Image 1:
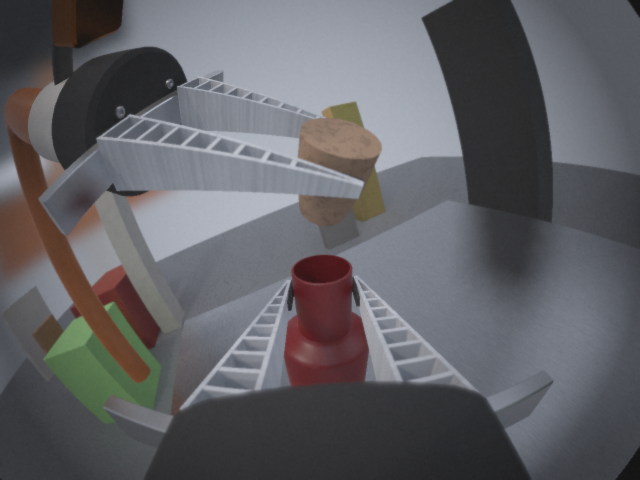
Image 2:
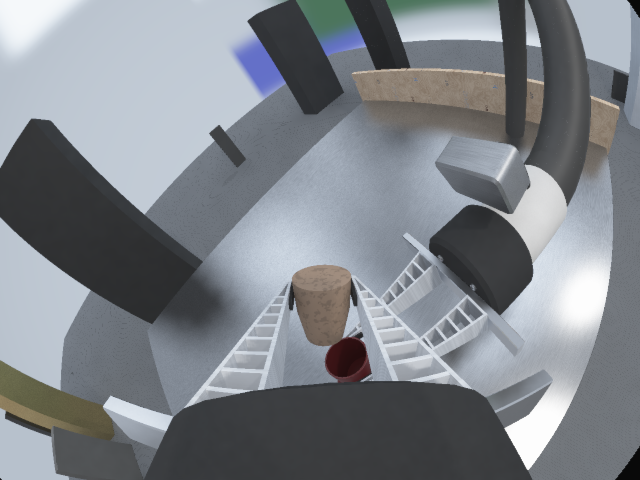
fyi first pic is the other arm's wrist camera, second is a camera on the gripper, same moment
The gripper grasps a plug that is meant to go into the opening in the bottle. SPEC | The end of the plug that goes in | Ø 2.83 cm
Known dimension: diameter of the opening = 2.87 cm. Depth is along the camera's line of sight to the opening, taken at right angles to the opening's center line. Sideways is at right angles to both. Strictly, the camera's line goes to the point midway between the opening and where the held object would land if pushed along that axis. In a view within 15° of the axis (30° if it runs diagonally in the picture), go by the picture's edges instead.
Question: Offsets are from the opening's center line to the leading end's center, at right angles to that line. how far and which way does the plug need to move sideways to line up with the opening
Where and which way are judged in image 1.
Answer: 2.2 mm left
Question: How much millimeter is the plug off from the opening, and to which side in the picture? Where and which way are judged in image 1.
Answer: 2.2 mm to the right
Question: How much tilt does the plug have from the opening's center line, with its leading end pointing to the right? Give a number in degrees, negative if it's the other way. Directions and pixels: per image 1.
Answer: -13
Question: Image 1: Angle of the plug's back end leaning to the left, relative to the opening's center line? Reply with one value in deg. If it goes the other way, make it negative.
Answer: -13
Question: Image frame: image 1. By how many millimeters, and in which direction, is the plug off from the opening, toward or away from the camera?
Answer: 1.4 mm toward the camera
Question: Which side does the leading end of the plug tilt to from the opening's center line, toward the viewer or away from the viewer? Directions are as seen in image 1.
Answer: Away
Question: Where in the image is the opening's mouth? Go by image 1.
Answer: (321, 267)
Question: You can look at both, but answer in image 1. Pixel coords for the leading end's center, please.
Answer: (322, 208)
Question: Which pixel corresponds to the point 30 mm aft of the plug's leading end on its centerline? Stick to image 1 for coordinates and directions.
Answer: (337, 152)
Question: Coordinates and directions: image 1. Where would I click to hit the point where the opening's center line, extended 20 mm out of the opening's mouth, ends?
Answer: (319, 230)
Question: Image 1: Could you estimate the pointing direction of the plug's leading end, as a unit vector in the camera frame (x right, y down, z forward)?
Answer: [-0.15, 0.63, 0.76]
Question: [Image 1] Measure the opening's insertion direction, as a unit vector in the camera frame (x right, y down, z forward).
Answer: [0.08, 0.93, 0.36]
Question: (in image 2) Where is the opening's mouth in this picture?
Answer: (345, 357)
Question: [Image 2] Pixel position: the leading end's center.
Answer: (324, 334)
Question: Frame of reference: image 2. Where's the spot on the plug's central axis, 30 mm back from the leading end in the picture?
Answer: (322, 289)
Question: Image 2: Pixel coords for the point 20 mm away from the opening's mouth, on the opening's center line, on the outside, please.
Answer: (332, 345)
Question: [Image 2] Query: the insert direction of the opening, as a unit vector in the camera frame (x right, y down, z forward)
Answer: [0.50, 0.71, 0.50]
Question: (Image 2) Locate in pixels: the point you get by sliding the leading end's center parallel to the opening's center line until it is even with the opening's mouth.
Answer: (346, 353)
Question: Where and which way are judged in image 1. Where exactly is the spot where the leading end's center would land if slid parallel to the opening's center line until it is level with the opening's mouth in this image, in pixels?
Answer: (326, 268)
